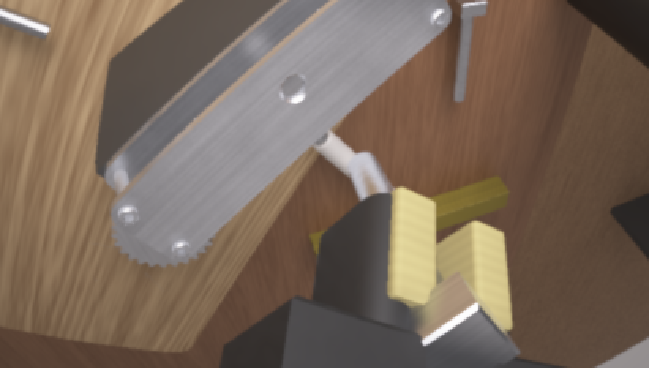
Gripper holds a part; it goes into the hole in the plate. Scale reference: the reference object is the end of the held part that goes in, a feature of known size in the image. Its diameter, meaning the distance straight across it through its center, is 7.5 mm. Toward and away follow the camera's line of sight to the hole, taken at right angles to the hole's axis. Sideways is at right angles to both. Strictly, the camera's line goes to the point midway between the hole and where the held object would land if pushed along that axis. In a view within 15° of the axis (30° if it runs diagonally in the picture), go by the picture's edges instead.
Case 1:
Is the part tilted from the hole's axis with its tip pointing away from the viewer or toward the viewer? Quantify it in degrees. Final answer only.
20° away
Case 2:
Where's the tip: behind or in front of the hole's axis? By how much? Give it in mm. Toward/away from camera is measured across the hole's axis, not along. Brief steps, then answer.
Tip at (363, 166), hole at (294, 88)
Gap along the axis ≈ 42.8 mm
Pushed straight in, it lands at (294, 88)
Its miss has a component of 0.0 px toward the viewer
Scale that way ≈ 2.76 px/mm
Offset = 0.0 / 2.76 = 0.0 mm
Answer: 0.0 mm
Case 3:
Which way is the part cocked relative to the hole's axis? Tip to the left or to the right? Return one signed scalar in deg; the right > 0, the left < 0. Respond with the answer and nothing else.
8
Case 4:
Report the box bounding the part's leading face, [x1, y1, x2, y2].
[347, 152, 378, 181]
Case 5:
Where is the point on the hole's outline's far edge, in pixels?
(301, 96)
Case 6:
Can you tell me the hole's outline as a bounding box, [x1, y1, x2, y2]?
[282, 77, 306, 100]
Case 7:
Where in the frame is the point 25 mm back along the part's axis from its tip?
(388, 220)
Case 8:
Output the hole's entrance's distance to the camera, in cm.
15.3 cm
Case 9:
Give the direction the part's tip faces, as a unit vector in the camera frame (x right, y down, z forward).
[-0.28, -0.34, 0.90]
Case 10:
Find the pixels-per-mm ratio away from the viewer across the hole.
2.8
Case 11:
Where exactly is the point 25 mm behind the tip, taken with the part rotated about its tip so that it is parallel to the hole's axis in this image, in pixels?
(422, 232)
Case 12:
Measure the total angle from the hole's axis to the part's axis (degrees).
21
